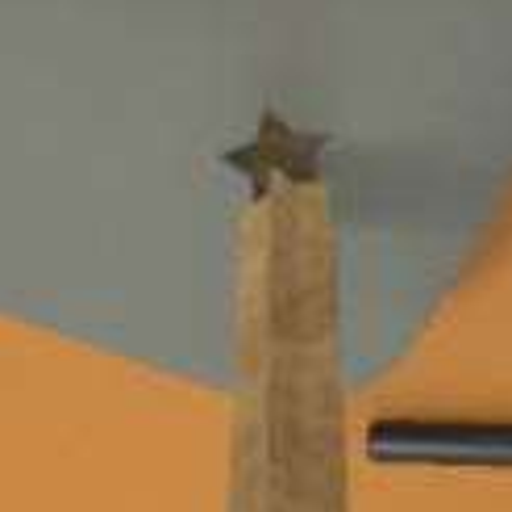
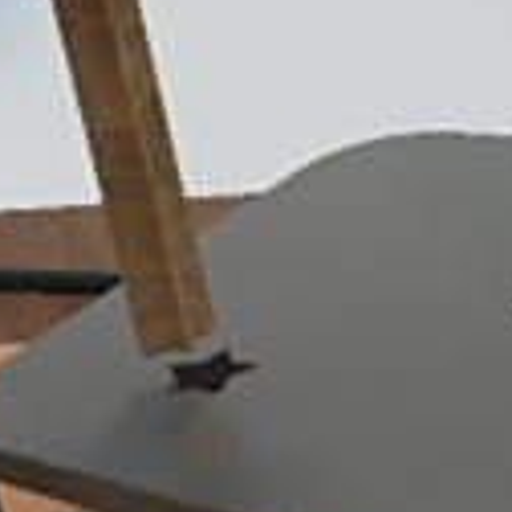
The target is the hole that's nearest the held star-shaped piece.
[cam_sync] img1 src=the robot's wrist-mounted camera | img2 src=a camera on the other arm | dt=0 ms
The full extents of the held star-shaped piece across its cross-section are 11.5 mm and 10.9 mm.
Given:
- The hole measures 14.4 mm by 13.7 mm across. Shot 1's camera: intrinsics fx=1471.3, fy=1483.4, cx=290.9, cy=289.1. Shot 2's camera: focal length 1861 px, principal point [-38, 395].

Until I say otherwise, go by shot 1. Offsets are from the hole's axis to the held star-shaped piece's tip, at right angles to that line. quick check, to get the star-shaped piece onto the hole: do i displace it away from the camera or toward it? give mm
toward the camera, 2.9 mm
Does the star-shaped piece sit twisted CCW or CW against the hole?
It sits twisted 11° CCW.
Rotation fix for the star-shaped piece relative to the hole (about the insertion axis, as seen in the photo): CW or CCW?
CW
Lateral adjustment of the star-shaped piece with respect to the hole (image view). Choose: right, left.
Left
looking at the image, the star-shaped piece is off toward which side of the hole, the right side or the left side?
the right side
